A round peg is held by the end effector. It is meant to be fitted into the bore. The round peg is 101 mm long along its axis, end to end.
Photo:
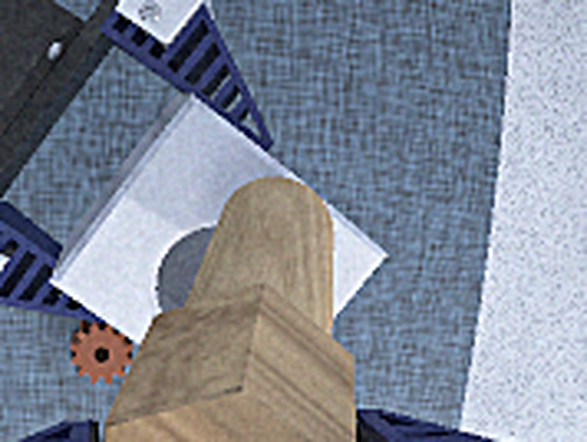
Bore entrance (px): (218, 288)
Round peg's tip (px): (276, 231)
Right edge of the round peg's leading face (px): (333, 238)
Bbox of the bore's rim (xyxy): [156, 227, 279, 348]
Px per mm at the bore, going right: 4.2
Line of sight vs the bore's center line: 15°
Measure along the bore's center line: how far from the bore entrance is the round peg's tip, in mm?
Can't tell exactly from nearly end-on: roughly 0 to 16 mm. A look from the side would help.
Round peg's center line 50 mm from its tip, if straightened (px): (326, 280)
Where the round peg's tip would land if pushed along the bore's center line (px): (273, 228)
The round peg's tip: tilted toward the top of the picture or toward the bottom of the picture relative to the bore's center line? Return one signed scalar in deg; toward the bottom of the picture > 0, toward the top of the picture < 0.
-10
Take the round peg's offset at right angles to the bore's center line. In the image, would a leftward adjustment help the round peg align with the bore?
Yes
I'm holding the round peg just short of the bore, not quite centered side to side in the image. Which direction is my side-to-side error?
Rightward.
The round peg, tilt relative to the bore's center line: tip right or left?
Right
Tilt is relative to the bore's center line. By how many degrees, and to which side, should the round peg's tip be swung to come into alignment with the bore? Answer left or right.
13 degrees, left
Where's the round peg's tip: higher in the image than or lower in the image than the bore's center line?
Higher
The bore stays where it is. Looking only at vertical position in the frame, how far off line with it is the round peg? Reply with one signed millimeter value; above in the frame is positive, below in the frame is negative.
+14.8 mm
